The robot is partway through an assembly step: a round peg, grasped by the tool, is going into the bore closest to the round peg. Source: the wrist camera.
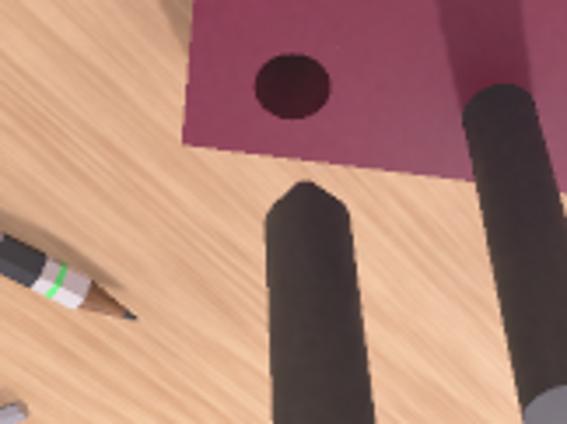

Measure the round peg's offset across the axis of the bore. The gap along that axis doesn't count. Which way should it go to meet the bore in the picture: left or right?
Left
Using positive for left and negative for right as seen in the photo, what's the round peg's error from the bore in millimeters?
-1.6 mm
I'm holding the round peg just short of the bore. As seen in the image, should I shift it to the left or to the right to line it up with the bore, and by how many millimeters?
To the left, 1.6 mm
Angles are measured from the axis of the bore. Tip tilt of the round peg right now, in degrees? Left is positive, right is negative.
+2°
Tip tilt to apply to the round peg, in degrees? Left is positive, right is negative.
-2°
